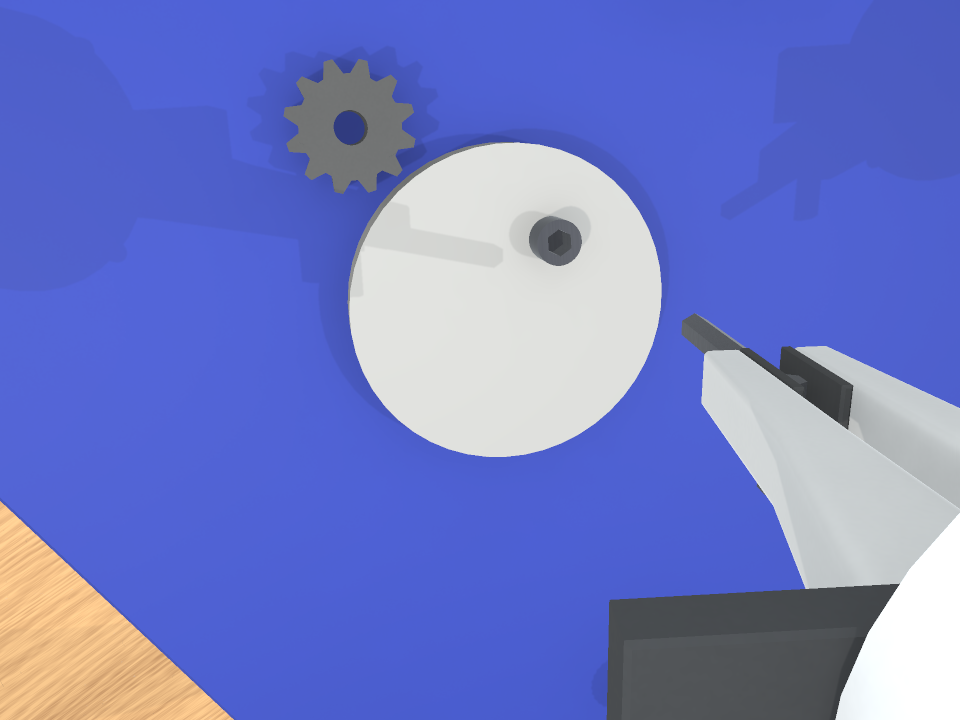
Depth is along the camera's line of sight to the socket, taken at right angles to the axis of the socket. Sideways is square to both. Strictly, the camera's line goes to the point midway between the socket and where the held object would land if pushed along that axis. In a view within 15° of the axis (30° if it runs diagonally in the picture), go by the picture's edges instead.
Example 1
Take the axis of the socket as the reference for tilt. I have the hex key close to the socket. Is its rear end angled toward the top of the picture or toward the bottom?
Bottom
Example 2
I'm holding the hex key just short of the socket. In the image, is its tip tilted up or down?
Up
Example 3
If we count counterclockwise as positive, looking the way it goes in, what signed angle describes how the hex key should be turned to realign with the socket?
4°
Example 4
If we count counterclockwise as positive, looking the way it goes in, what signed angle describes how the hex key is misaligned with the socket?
-4°
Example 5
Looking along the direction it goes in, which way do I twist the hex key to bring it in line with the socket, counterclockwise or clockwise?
Twist it 4° counterclockwise.
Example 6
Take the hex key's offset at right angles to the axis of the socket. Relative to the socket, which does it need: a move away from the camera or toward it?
toward
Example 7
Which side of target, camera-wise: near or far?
Far.
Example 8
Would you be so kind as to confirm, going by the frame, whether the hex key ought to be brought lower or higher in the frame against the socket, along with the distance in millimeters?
Higher, 3.8 mm
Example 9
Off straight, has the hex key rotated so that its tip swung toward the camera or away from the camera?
Away from the camera
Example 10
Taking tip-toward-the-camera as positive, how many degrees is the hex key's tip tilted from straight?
-8 degrees
